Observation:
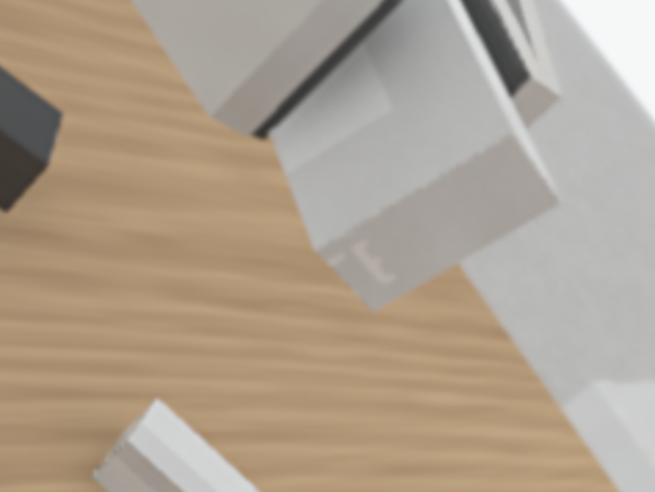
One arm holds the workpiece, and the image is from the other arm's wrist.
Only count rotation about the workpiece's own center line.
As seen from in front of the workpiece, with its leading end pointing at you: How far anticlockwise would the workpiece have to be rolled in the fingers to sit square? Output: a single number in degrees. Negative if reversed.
18
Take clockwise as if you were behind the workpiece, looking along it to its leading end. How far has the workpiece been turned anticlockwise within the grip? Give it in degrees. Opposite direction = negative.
18
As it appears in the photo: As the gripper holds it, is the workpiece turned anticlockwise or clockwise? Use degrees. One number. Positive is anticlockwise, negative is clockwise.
-18
